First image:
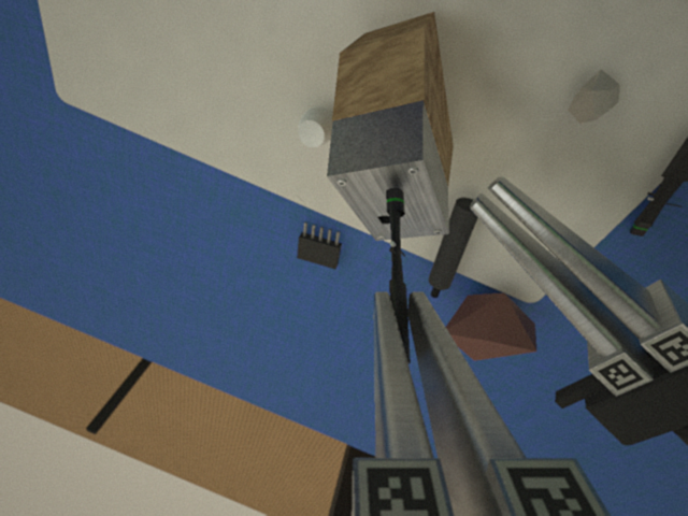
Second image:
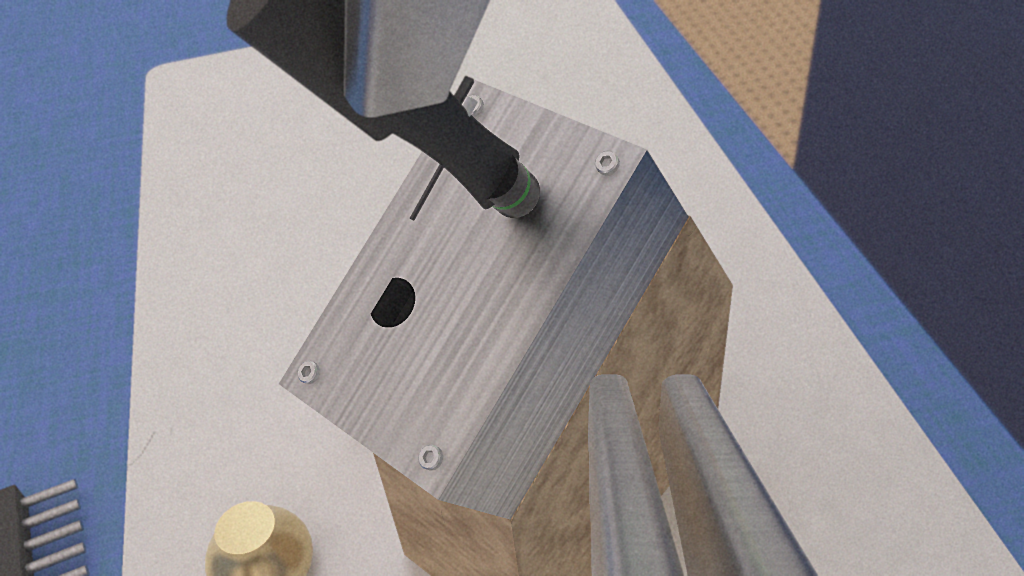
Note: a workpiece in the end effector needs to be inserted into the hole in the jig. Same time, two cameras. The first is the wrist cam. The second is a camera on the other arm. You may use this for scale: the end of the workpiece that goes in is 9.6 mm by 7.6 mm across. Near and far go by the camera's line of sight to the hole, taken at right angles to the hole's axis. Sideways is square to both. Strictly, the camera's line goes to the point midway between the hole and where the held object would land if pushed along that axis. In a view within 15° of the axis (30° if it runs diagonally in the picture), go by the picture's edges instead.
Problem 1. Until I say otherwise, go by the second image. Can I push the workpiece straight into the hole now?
Not yet. Swing the workpiece's rear end 3 deg toward the top of the picture and 4 deg to the far side, pivoting on its leading end. Shift the workpiece 32 mm toward the bottom of the picture and 9 mm to the far side. Then push it straight in.

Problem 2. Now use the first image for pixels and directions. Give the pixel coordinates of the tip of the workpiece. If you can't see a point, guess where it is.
(393, 192)

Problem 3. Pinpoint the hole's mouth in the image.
(384, 219)

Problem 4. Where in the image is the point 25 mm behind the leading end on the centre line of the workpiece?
(395, 240)

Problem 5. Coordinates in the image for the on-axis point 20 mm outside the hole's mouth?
(383, 252)

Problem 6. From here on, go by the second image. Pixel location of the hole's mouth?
(392, 302)

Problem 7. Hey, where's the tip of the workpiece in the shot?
(517, 195)

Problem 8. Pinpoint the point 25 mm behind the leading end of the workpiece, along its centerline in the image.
(461, 145)

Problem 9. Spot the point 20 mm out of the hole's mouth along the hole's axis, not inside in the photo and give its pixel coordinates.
(336, 268)

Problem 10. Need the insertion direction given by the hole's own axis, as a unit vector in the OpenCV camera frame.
[0.40, 0.32, 0.86]

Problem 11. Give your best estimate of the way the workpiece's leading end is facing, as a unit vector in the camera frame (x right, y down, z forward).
[0.38, 0.25, 0.89]

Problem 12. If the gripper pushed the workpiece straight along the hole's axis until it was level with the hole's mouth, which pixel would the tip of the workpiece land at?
(521, 199)

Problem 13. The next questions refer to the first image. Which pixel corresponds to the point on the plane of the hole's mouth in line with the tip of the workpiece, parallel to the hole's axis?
(393, 188)

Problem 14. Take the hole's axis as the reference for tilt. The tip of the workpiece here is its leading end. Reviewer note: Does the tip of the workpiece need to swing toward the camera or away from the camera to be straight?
The tip needs to swing 2° away from the camera.

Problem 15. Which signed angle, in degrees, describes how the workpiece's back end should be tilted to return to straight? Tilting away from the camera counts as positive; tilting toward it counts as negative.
-2°

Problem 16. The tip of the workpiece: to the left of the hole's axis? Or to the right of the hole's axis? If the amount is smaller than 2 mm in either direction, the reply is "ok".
right

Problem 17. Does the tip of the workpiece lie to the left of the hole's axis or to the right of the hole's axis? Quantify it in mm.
4 mm right
